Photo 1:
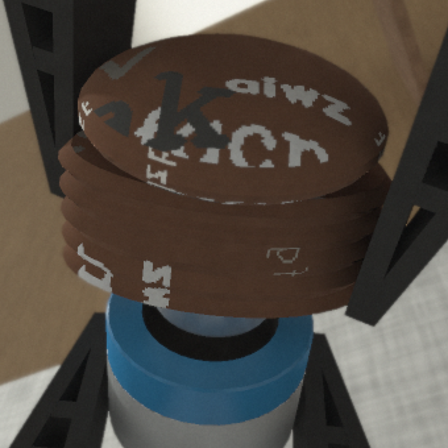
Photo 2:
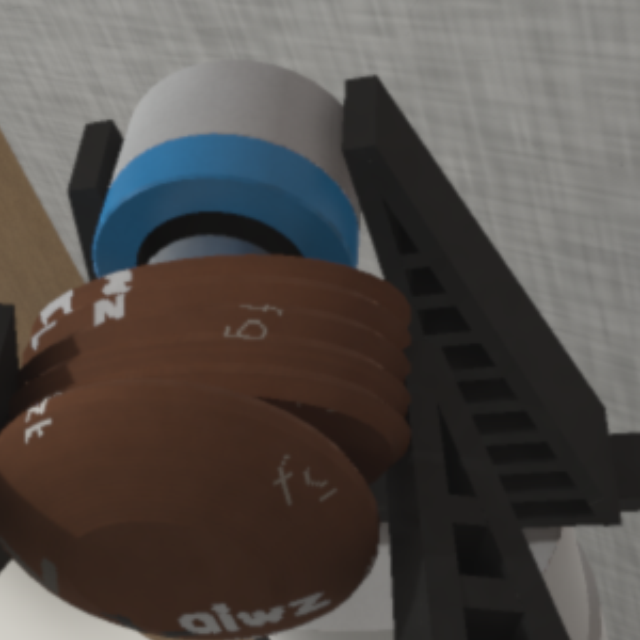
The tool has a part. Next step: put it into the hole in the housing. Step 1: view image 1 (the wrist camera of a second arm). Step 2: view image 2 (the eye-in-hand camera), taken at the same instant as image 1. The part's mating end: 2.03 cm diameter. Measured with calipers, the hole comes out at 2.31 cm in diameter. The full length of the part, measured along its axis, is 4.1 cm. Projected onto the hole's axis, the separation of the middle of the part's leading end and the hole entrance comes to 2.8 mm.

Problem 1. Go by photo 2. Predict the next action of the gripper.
It's lined up and straight, so guide it straight in.
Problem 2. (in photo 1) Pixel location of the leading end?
(212, 297)
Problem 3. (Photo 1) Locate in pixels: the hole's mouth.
(210, 310)
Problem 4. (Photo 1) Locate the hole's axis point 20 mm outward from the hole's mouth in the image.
(219, 213)
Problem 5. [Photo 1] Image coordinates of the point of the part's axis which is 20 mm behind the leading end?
(224, 194)
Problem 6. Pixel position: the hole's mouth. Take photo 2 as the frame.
(222, 274)
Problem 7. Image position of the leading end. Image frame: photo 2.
(219, 289)
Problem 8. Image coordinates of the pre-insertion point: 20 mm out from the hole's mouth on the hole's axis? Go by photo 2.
(199, 399)
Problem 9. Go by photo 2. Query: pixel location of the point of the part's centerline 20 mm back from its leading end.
(197, 414)
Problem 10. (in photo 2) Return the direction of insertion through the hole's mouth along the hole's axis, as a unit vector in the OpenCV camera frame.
[0.14, -0.66, 0.73]
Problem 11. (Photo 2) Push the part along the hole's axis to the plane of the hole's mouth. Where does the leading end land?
(222, 273)
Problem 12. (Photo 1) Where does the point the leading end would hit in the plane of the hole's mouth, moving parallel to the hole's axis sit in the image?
(211, 309)
